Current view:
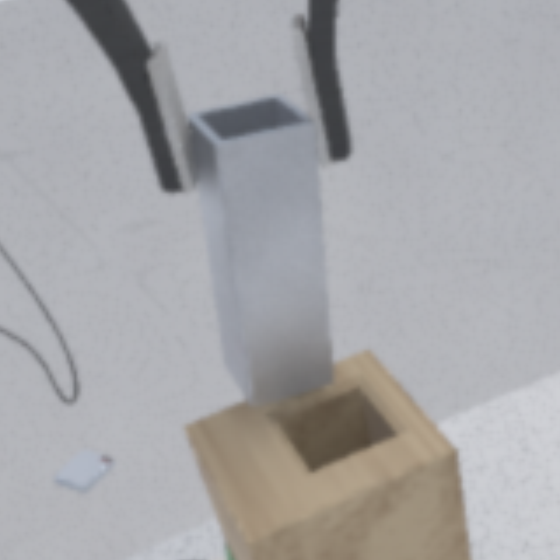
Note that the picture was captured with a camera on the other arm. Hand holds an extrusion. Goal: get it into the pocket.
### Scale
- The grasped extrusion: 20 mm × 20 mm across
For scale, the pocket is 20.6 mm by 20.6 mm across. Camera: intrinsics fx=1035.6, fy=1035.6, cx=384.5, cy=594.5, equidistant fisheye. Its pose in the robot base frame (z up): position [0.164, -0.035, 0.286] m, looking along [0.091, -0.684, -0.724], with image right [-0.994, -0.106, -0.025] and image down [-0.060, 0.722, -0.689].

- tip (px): (278, 372)
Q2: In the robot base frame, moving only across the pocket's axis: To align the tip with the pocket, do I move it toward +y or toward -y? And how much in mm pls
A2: +y, 11.8 mm
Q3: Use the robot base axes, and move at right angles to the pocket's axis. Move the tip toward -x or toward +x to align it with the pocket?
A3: -x
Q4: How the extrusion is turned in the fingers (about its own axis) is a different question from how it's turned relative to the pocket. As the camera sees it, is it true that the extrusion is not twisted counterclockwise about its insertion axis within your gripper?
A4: No
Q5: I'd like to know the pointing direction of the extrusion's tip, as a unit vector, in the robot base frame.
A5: [0.00, -0.02, -1.00]
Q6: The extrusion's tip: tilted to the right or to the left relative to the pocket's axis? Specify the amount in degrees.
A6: left, 6.8°
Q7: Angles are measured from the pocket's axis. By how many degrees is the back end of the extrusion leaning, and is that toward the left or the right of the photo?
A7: 6.8°, toward the right.
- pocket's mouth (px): (334, 422)
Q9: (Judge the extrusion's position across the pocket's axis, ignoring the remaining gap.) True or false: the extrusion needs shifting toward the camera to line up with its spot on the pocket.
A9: True
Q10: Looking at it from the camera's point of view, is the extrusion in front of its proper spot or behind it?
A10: behind
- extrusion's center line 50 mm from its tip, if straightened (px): (226, 176)
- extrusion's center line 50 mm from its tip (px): (255, 169)
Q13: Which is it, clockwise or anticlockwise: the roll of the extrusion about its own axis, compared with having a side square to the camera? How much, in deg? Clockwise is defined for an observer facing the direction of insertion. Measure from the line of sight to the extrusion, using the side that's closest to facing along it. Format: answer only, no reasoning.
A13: anticlockwise, 16.8°
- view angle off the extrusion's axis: 55.3°
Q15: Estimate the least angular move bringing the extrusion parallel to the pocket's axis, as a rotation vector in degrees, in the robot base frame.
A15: [-3, 6, 0]
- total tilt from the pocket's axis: 6.8°
